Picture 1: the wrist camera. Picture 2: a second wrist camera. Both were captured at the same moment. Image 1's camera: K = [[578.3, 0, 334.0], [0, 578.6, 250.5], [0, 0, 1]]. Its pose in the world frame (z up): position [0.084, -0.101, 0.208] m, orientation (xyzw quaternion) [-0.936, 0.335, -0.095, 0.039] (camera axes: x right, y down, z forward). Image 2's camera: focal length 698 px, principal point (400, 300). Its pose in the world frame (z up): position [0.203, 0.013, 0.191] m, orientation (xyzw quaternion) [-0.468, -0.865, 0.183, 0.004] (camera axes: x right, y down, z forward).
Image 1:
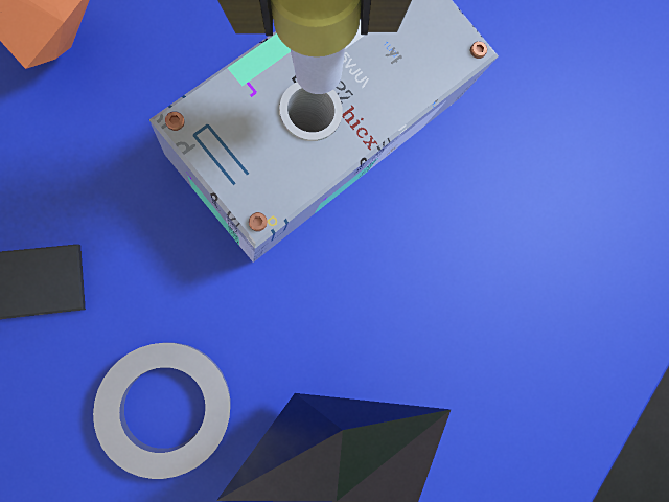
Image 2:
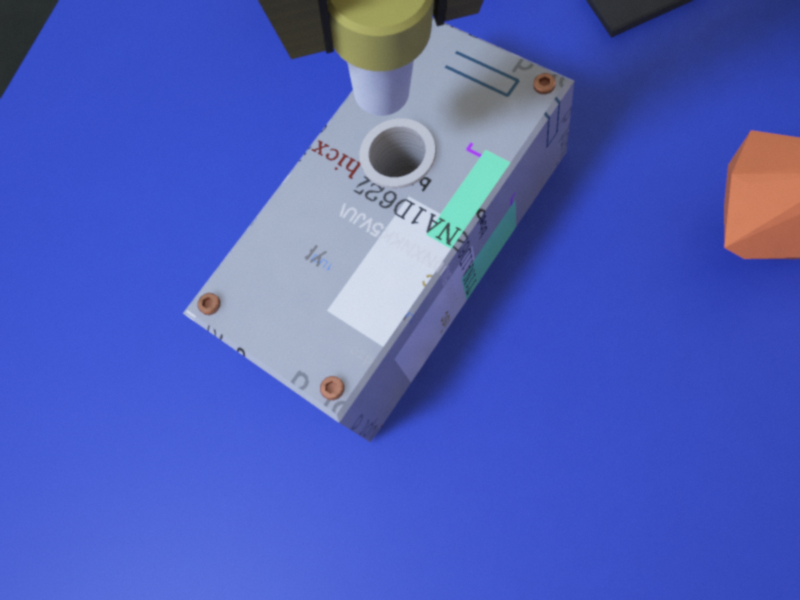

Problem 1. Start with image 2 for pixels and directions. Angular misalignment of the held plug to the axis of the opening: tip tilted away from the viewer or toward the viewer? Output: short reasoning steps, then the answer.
If it were straight, the held plug would be seen about 37° from end-on
It's seen about 31° from end-on
Its upper end leans 37 - 31 = 6° toward the viewer, so its tip points away from the viewer
=> away
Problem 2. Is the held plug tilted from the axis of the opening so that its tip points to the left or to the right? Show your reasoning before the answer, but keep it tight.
Tip at (381, 90)
20 mm back along its center line: (379, 34)
If it were straight, that would be at (362, 28)
The difference has a component of 15.0 px to the right
At about 5.22 px/mm, that's 15.0 / 5.22 = 2.9 mm
Its upper end leans asin(2.9 / 20) = 8° that way, so its tip points to the left
=> left
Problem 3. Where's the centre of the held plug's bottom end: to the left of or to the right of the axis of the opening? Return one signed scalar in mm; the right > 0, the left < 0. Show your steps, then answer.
Tip at (381, 90), opening at (396, 151)
Gap along the axis ≈ 25.1 mm
Pushed straight in, it lands at (400, 150)
Its miss has a component of 3.6 px to the right
Scale that way ≈ 3.96 px/mm
Offset = 3.6 / 3.96 = 0.9 mm
=> 0.9
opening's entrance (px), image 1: (311, 109)
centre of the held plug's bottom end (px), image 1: (318, 73)
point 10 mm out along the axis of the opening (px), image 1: (315, 96)
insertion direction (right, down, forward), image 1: [-0.15, 0.14, 0.98]
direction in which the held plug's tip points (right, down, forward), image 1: [-0.01, 0.25, 0.97]
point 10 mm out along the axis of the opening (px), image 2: (389, 130)
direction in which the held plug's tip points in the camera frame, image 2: [-0.01, 0.25, 0.97]
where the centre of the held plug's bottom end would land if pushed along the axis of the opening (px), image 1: (308, 109)
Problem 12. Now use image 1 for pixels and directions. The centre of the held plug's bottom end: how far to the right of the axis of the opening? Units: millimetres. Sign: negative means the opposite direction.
-0.9
